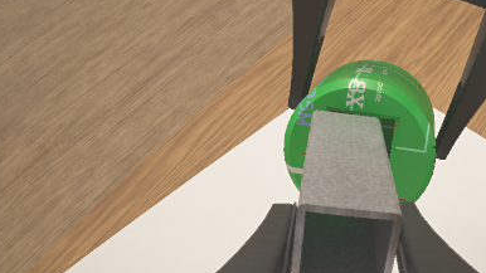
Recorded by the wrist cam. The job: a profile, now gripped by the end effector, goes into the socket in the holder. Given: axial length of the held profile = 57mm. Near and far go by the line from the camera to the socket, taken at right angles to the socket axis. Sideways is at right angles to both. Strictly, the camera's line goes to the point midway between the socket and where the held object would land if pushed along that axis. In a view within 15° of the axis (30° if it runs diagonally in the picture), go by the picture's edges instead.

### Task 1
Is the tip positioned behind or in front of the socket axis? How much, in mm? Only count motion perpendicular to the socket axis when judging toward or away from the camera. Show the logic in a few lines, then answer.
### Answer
Tip at (342, 145), socket at (358, 146)
Gap along the axis ≈ 8.7 mm
Pushed straight in, it lands at (346, 136)
Its miss has a component of 4.4 px toward the viewer
Scale that way ≈ 2.98 px/mm
Offset = 4.4 / 2.98 = 1.5 mm
So: In front, 1.5 mm
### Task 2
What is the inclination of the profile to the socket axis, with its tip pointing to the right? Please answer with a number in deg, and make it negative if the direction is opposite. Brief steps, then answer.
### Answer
Tip at (342, 145)
50 mm back along its center line: (344, 233)
If it were straight, that would be at (303, 223)
The difference has a component of 41.5 px to the right
At about 4.84 px/mm, that's 41.5 / 4.84 = 8.6 mm
Its rear end leans asin(8.6 / 50) = 10° that way, so its tip points to the left
So: -10
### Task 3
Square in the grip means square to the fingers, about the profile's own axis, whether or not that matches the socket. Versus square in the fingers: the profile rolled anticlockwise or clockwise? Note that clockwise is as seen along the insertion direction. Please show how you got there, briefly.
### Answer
Across its tip, its midline runs from (309, 141) to (375, 149)
Square in the fingers, that would run from (308, 145) to (376, 145)
So it's rolled about 8° clockwise
So: Clockwise
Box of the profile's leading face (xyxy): [305, 109, 380, 179]
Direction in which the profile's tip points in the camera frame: [-0.05, -0.27, 0.96]
